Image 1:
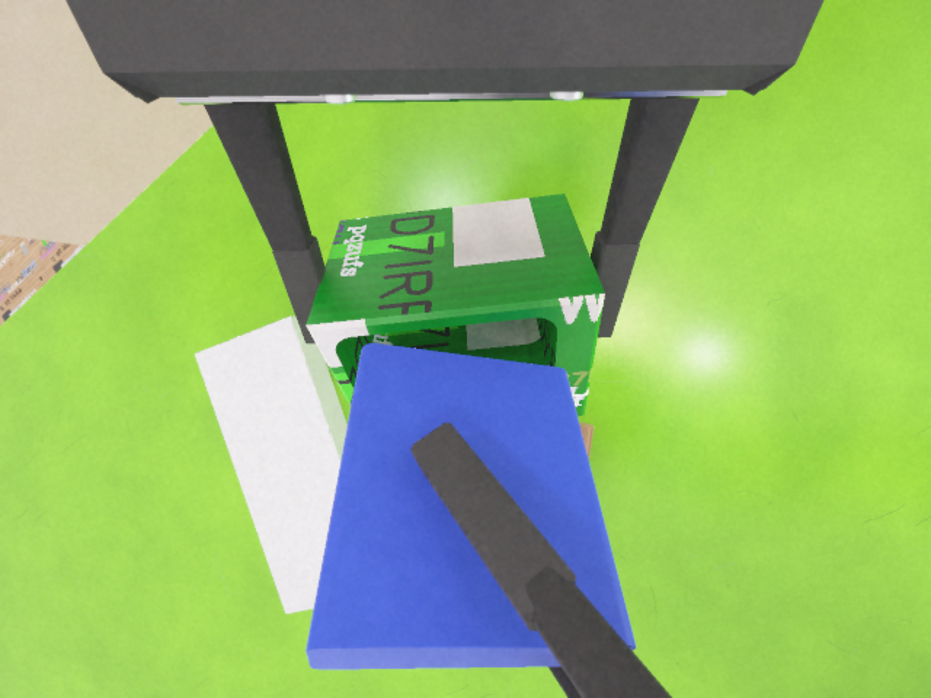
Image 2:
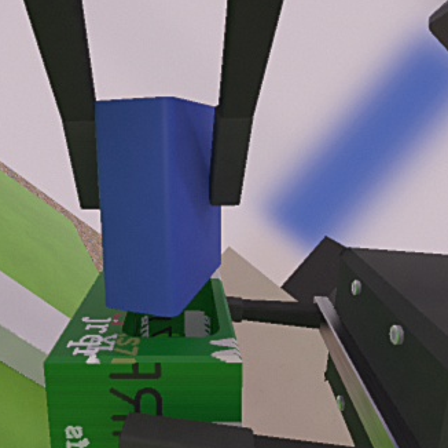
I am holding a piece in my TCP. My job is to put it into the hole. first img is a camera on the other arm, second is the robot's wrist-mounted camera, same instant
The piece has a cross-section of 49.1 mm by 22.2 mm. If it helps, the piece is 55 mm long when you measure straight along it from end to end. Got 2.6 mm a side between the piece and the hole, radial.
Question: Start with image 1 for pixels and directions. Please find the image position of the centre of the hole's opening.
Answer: [449, 365]
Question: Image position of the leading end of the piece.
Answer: [460, 384]
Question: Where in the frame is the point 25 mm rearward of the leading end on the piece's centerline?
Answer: [463, 479]
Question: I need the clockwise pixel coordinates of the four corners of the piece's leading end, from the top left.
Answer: [361, 341], [570, 368], [538, 419], [357, 400]
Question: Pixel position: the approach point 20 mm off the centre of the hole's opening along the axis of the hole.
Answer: [450, 432]
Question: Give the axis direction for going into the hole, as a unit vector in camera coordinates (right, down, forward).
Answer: [-0.03, -0.73, 0.68]
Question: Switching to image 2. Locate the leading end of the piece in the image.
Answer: [170, 281]
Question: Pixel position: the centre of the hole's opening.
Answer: [172, 297]
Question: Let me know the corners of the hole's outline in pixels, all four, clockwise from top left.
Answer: [140, 270], [209, 269], [221, 337], [118, 337]
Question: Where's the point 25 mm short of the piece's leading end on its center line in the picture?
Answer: [169, 205]
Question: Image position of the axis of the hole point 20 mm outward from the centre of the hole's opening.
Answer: [171, 238]
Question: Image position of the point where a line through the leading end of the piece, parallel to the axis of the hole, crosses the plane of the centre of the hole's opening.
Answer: [171, 300]
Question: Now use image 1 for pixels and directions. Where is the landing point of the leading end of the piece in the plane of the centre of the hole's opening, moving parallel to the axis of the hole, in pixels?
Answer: [460, 365]
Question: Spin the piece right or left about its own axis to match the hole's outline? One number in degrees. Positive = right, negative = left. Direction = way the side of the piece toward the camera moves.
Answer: -20
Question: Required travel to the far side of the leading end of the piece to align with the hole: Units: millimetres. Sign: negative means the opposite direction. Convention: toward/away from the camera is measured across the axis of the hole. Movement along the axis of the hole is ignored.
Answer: -0.1
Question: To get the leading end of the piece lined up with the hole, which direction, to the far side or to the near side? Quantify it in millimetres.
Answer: 0.1 mm to the near side
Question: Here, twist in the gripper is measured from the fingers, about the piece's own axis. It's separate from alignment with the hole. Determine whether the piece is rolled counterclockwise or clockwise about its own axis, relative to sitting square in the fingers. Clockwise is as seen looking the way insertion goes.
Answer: clockwise
